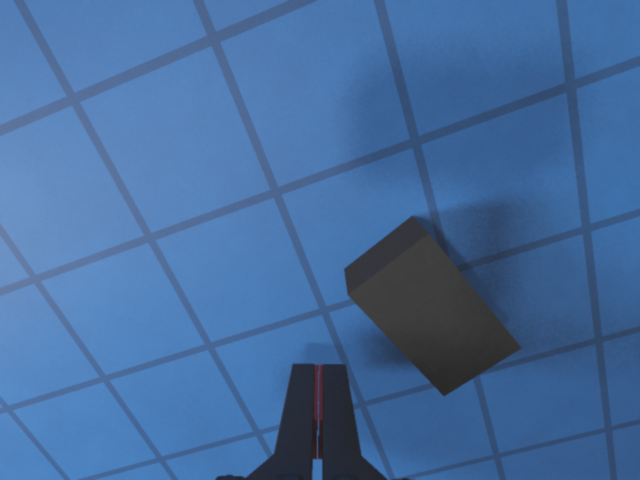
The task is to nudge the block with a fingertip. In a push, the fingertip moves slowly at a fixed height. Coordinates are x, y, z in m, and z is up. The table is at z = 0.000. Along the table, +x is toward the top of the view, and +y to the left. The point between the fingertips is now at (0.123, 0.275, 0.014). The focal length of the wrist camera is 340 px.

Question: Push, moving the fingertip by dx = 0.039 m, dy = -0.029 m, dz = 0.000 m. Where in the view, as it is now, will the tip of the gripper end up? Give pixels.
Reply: (404, 291)

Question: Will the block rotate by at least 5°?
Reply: Yes

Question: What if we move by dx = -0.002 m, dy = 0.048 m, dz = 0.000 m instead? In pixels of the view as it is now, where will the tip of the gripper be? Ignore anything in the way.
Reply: (192, 384)

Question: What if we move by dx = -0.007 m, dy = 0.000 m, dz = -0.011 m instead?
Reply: (319, 377)

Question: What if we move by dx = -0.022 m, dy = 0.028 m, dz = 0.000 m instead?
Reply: (249, 425)

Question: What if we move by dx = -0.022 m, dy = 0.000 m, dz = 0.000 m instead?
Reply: (318, 425)

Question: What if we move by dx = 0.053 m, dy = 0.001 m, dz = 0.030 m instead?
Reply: (311, 298)
